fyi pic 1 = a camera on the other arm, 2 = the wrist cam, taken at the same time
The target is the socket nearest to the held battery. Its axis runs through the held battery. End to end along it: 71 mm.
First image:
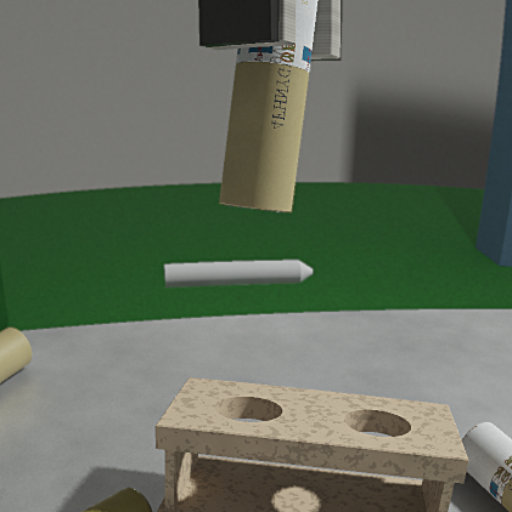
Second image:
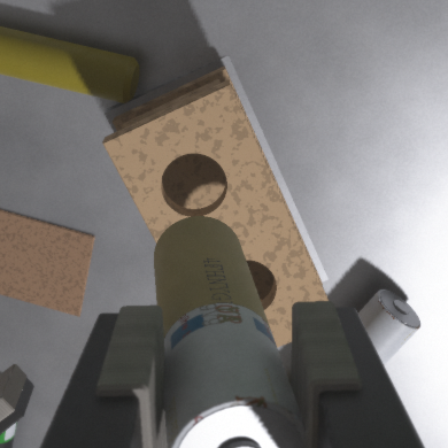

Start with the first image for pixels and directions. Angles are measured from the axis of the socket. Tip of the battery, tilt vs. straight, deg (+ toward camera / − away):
3°
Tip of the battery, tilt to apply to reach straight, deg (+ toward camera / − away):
-3°
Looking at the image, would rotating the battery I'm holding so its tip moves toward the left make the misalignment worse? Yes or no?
Yes
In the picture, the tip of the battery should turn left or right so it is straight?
right
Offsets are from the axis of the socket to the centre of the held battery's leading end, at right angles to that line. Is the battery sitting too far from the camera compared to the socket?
Yes
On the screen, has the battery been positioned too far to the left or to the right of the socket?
It has been positioned too far to the left.
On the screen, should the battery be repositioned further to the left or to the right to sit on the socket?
It should be repositioned further to the right.
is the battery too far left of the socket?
yes
